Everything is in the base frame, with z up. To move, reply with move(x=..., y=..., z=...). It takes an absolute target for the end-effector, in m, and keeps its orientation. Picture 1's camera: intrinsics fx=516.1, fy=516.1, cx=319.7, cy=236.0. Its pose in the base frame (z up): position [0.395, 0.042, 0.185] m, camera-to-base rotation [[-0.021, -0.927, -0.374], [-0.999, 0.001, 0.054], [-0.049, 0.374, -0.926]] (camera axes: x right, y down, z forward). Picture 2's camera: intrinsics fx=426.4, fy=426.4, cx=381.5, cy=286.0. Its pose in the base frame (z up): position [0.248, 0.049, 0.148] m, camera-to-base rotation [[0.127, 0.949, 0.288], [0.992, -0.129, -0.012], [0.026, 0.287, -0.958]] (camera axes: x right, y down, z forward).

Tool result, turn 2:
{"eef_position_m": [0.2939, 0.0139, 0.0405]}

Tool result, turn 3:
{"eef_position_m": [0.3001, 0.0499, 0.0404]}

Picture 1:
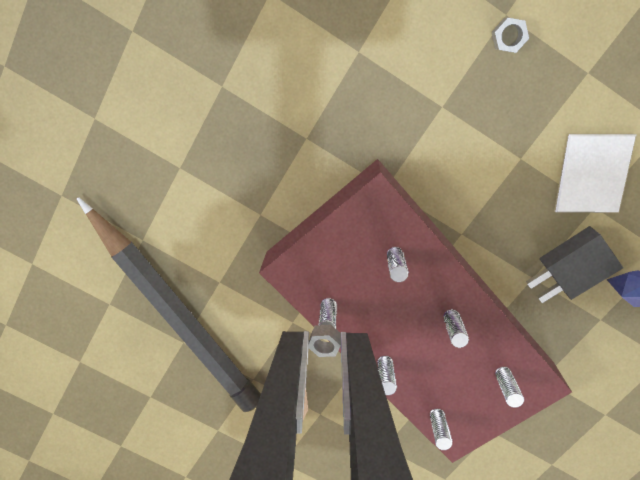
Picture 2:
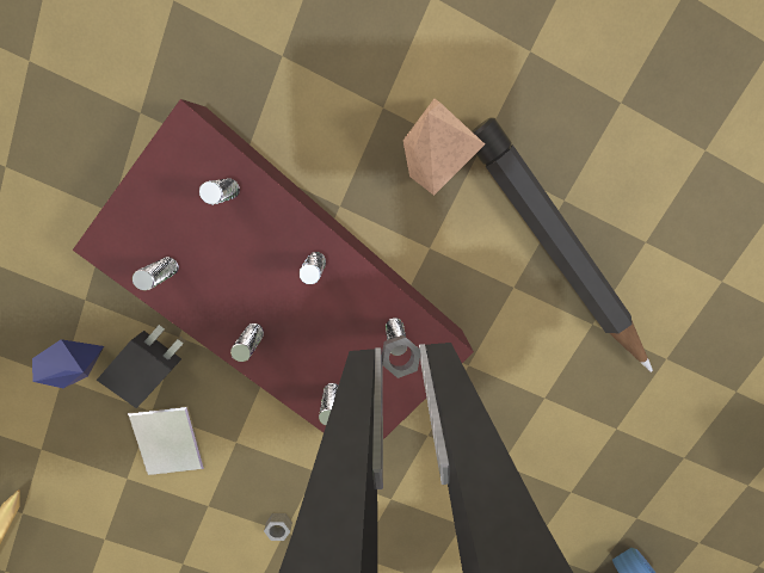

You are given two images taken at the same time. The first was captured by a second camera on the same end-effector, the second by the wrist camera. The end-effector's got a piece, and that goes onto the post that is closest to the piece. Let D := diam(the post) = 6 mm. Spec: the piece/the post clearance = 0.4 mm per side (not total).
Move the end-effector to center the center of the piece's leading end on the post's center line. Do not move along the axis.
move(x=0.2999, y=0.0498, z=0.0404)
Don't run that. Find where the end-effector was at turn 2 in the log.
[0.2939, 0.0139, 0.0405]
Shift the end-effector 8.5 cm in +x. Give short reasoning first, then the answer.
Now at [0.3001, 0.0499, 0.0404]
Move by [0.0850, 0.0000, 0.0000]
x: 0.3001 + 0.0850 = 0.3851
y: 0.0499 + 0.0000 = 0.0499
z: 0.0404 + 0.0000 = 0.0404
Final answer: move(x=0.3851, y=0.0499, z=0.0404)
